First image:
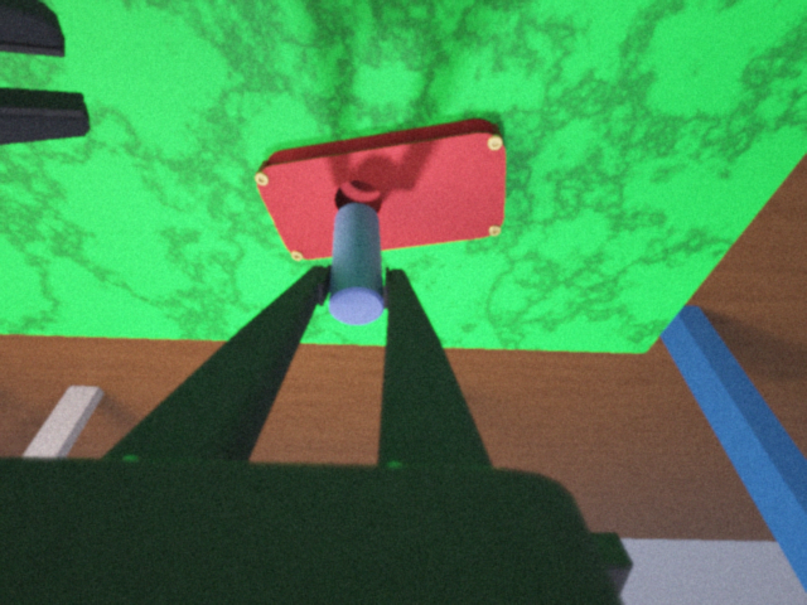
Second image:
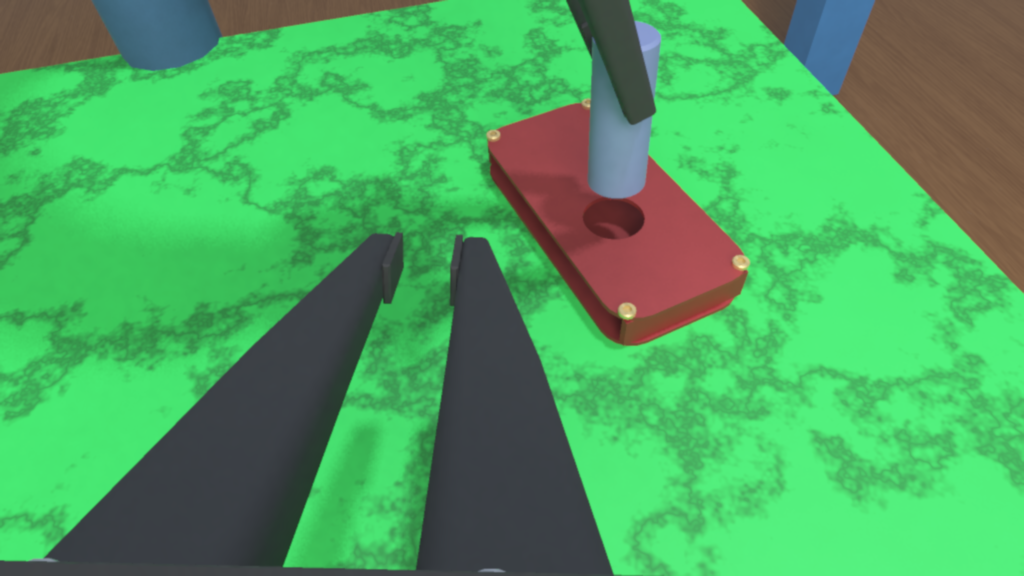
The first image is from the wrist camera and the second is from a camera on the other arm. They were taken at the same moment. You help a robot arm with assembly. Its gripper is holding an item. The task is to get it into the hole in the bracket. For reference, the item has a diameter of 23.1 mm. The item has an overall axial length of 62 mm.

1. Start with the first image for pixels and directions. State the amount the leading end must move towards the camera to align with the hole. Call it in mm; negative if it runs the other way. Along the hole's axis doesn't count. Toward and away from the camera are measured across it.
-0.3

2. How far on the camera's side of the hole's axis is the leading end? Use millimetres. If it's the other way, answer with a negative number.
0.3

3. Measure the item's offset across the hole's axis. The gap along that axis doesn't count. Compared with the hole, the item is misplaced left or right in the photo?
Right

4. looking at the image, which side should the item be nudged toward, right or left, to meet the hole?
left

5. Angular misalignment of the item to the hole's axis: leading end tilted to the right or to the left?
left

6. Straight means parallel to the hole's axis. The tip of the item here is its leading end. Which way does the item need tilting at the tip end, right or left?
Right

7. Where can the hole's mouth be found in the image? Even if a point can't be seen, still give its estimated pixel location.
[358, 202]

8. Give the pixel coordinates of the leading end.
[357, 221]

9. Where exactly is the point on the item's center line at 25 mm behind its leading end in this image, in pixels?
[357, 251]

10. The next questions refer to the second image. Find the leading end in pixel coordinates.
[616, 182]

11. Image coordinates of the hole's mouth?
[613, 217]

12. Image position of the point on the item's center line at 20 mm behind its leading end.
[619, 140]

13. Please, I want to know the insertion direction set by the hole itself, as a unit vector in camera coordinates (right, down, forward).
[0.04, 0.63, 0.77]

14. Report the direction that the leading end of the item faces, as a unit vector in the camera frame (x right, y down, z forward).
[0.06, 0.69, 0.72]

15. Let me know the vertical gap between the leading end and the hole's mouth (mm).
18.3 mm

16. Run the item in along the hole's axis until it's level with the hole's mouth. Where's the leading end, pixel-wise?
[612, 215]

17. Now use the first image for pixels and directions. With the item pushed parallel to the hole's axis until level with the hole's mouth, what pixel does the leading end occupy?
[360, 201]
